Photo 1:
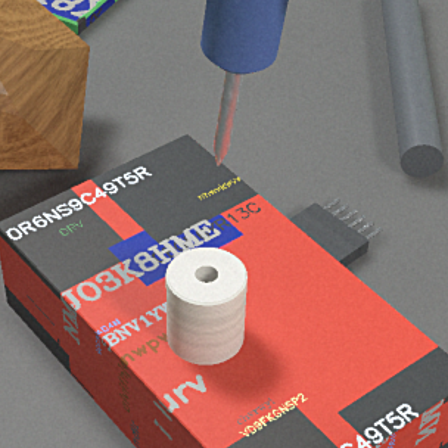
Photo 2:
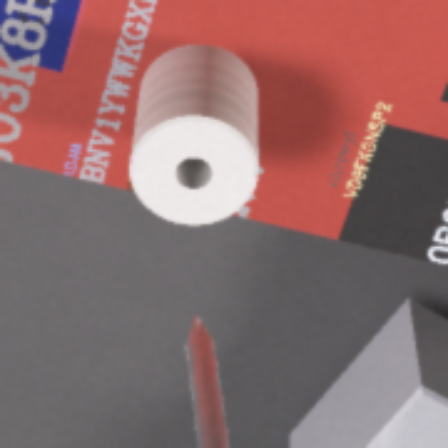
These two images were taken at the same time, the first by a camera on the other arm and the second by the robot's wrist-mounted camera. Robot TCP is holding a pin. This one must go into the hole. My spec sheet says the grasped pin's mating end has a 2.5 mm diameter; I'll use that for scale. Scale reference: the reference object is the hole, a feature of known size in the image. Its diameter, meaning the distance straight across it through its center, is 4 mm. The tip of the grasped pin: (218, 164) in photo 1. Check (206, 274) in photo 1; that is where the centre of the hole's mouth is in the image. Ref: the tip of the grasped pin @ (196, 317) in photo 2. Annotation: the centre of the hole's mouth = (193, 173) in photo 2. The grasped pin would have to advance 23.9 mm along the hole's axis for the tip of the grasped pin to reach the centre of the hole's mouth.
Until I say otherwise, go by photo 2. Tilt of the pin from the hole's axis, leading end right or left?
Left
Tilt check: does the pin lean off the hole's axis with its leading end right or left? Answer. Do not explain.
Left
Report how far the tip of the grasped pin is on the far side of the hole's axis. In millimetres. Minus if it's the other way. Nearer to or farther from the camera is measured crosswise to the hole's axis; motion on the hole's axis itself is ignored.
-0.9
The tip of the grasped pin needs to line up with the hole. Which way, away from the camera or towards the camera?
Away
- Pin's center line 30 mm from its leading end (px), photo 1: (246, 3)
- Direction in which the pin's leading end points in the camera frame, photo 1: [-0.14, 0.63, 0.76]
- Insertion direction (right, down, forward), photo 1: [-0.04, 0.69, 0.72]
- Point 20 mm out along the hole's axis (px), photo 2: (185, 296)
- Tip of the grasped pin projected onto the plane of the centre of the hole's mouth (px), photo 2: (204, 166)
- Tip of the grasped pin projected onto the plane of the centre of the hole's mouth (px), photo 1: (215, 274)
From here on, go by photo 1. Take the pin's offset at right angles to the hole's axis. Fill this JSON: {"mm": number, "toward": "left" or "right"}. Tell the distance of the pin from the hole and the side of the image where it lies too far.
{"mm": 1.4, "toward": "right"}
